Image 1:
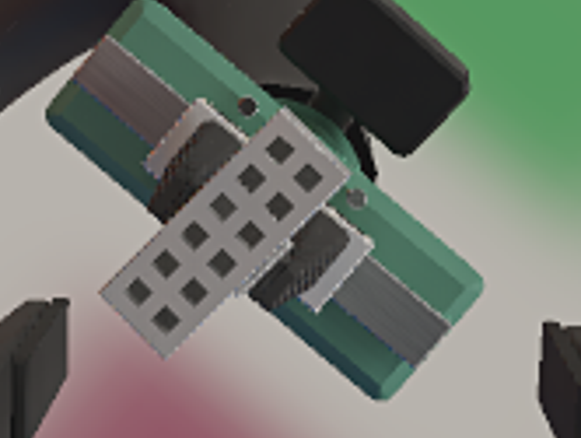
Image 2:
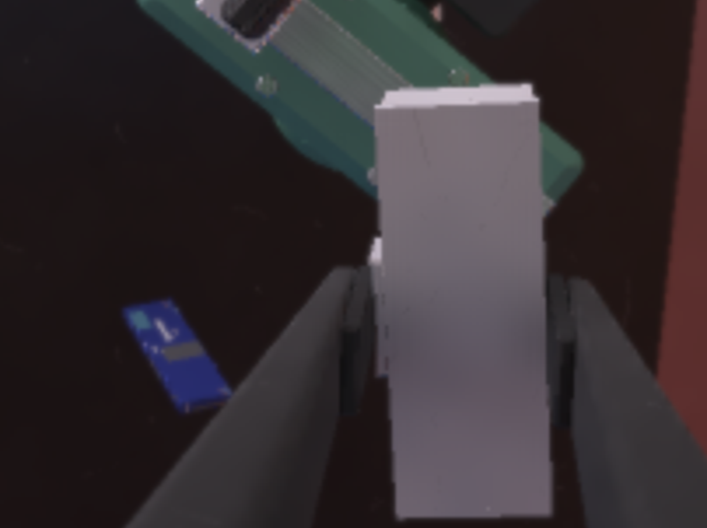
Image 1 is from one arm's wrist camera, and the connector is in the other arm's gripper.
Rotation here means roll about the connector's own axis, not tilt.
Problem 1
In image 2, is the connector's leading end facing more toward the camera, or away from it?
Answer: Away

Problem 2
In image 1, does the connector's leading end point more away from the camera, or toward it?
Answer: Toward

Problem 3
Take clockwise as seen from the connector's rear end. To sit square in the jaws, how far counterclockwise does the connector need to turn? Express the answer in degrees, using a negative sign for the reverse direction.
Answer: -5

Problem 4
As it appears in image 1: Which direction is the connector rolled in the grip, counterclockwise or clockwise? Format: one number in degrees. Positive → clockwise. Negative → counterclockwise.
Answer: 5

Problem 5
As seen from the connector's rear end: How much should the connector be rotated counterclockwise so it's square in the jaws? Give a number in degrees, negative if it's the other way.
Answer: -5
